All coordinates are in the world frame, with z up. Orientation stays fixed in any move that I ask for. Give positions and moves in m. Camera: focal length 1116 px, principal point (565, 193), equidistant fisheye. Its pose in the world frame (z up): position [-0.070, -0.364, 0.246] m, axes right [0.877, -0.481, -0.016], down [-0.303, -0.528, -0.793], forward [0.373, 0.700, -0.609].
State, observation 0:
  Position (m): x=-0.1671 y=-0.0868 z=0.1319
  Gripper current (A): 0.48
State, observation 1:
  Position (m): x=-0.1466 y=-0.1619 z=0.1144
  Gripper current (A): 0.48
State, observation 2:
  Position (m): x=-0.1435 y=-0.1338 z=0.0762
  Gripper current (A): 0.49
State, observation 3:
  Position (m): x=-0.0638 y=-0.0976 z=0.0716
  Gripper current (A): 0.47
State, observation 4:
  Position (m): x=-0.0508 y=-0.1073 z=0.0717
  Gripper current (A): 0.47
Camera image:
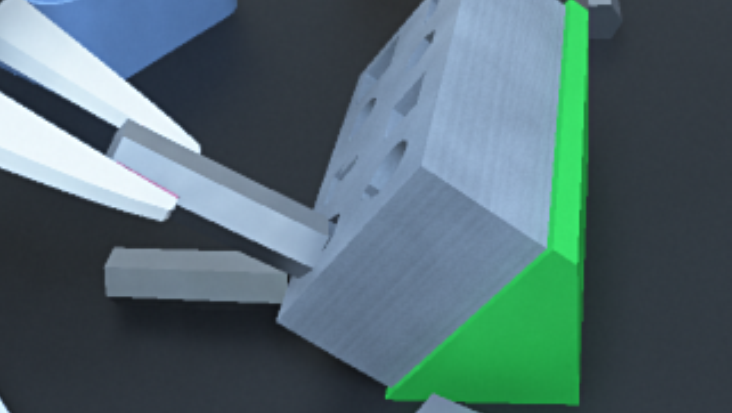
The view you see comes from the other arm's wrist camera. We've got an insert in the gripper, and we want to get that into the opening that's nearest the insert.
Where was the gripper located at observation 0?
x=-0.1671 y=-0.0868 z=0.1319
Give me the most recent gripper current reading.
0.47 A
